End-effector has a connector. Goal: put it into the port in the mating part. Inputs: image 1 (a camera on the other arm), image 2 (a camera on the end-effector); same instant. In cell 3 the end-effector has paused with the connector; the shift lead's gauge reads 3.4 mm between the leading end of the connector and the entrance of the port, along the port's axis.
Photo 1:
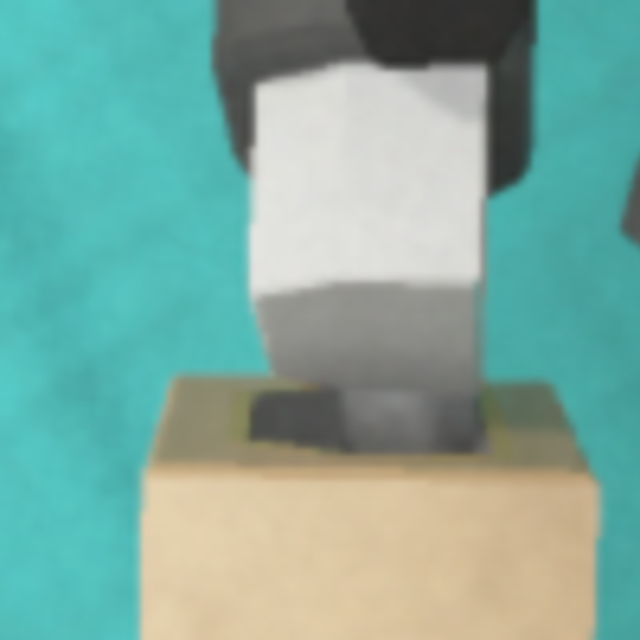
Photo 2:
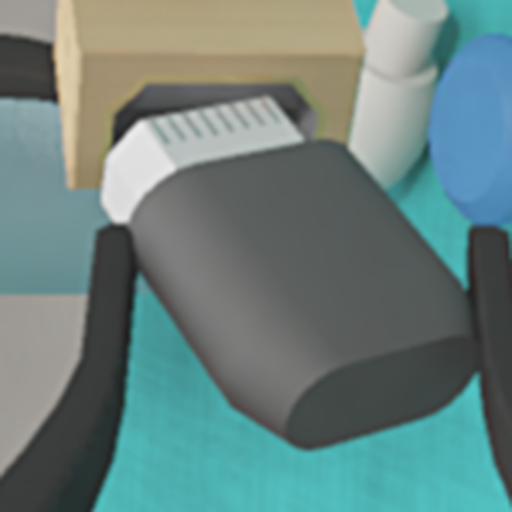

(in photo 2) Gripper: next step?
Swing the connector's tail end 19.5° left and 6.2° closer to the camera, pivoting on its tip. Twist it 3.2° counterclockwise, as seen from its tail end. Move the connector 2.0 mm right. Then guide it straight in.
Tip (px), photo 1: (369, 341)
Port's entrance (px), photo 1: (366, 418)
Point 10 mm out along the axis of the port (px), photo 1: (372, 170)
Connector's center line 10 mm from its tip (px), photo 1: (378, 98)
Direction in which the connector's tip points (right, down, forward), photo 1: [-0.04, 0.99, -0.14]
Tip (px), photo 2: (198, 145)
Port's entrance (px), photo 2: (215, 122)
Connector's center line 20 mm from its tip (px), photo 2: (301, 281)
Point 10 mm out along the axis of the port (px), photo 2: (228, 189)
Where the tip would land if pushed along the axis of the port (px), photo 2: (194, 122)
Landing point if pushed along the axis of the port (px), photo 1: (367, 425)
